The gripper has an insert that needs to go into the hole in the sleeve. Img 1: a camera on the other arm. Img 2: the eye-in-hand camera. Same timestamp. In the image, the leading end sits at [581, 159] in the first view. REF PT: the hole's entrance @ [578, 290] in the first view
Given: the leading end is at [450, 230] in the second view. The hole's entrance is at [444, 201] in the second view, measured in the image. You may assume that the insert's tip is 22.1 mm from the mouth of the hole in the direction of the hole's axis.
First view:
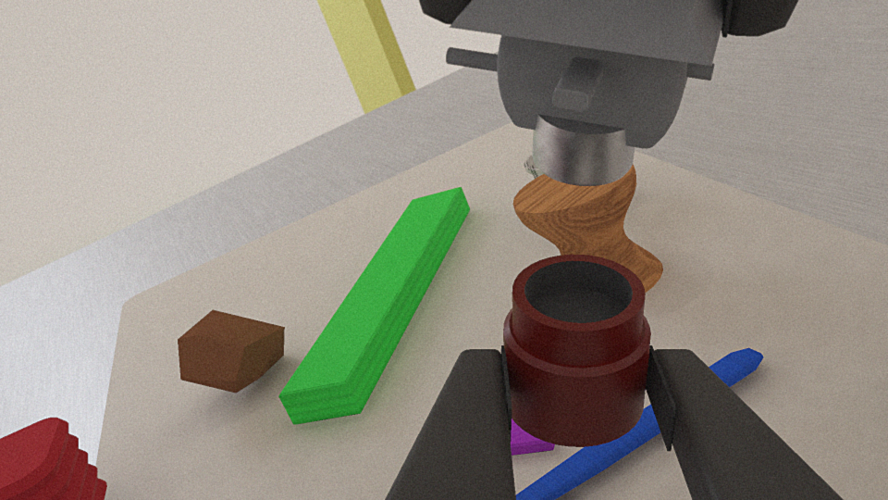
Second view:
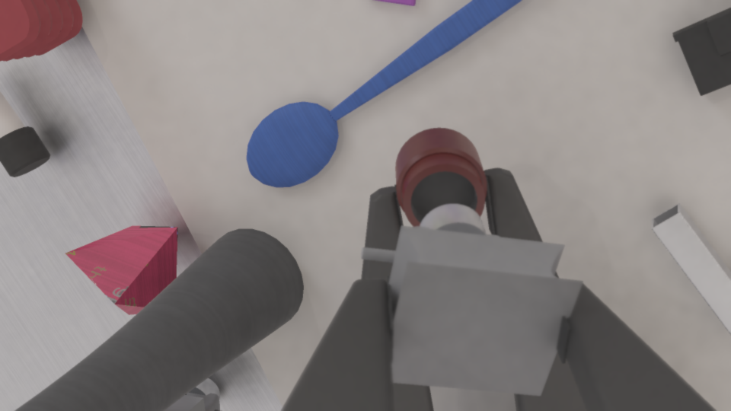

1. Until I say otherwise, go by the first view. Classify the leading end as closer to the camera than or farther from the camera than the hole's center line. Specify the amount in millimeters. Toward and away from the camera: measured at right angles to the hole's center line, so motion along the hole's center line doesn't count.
Farther, 3.0 mm
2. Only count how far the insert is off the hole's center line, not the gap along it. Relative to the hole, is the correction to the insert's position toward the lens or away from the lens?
Toward the lens
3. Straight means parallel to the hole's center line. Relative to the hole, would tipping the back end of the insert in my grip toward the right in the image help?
No
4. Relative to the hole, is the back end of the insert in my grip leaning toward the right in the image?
Yes
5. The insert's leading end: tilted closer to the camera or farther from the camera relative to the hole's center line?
Farther
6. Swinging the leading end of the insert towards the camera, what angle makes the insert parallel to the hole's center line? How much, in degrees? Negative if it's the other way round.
4.1
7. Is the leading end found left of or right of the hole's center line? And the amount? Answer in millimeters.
Left, 0.3 mm
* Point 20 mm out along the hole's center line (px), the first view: [583, 181]
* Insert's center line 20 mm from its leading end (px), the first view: [595, 36]
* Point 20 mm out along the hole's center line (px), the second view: [450, 238]
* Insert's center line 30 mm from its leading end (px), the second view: [471, 309]
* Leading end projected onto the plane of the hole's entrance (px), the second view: [442, 191]
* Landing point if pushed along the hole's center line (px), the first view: [576, 279]
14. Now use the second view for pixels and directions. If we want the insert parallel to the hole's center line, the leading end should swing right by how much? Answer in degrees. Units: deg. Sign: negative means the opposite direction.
2.4
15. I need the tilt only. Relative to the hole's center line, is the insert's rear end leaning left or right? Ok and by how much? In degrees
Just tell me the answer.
Right, 2.4°
